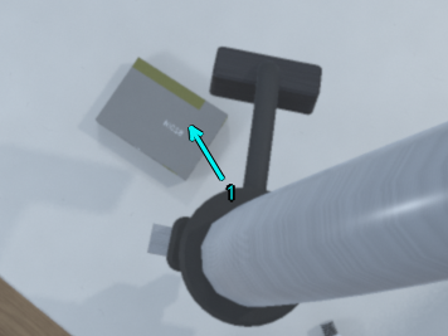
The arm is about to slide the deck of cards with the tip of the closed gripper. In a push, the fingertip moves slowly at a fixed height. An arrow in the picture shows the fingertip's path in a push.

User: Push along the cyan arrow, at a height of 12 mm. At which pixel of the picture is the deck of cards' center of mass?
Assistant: (162, 118)

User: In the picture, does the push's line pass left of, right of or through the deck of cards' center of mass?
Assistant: Right of it

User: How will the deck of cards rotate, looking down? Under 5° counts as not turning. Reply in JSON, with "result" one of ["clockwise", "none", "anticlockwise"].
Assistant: {"result": "anticlockwise"}
